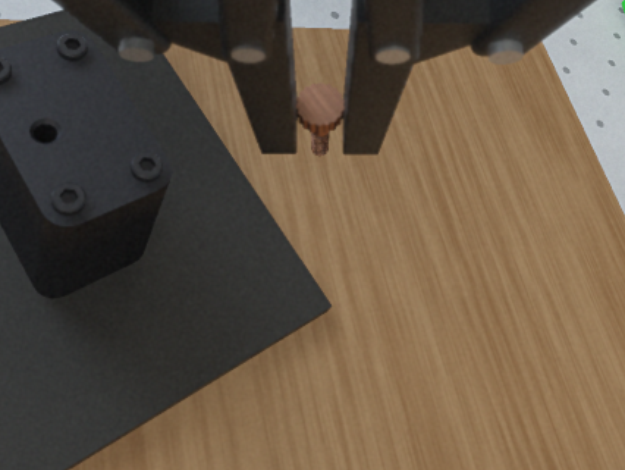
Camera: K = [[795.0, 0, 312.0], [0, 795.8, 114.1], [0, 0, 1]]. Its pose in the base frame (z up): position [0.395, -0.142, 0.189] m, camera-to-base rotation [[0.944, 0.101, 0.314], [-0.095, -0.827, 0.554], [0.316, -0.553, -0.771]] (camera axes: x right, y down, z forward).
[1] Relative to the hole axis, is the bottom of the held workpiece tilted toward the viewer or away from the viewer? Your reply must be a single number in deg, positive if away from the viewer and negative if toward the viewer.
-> +13

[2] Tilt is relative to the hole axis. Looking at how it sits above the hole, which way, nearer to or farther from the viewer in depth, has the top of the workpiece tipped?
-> Toward the viewer

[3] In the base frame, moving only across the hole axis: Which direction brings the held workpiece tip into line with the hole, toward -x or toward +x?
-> -x

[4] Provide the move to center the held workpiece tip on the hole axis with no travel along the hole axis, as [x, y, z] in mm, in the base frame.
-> [-57.4, 2.9, 0.0]

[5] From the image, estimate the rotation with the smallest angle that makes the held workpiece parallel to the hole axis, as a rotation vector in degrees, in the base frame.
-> [-7, 19, 0]

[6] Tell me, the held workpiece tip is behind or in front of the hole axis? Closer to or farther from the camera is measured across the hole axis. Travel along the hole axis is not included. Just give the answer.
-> Behind

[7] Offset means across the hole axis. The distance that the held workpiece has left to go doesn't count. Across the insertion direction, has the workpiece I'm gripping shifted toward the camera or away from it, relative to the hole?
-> It has shifted away from the camera.

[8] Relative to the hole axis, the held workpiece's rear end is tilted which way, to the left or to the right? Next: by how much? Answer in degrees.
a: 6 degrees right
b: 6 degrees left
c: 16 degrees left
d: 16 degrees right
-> c

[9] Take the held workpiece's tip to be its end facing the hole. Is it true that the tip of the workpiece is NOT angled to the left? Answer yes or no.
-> yes

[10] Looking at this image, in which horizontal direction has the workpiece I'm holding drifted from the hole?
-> To the right.

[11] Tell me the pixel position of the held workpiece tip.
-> (319, 148)

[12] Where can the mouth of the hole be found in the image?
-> (45, 131)

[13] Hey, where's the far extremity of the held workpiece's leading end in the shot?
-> (321, 140)

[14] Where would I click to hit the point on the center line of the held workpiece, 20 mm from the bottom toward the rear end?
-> (320, 106)

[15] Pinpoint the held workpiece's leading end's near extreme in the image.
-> (318, 156)

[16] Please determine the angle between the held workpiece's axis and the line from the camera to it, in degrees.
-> 25 degrees

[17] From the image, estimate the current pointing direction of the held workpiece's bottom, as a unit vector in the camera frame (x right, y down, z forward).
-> [0.00, 0.46, 0.89]

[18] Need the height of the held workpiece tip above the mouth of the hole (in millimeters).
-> 8 mm

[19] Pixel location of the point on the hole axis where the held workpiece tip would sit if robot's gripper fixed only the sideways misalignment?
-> (48, 110)

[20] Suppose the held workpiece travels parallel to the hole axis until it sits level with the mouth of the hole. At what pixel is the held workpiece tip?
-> (309, 165)
